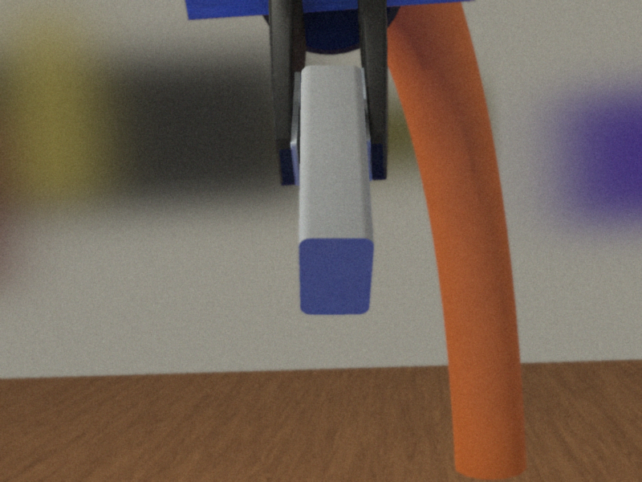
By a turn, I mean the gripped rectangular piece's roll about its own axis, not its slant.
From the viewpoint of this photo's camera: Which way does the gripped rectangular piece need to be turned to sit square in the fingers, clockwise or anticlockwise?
anticlockwise
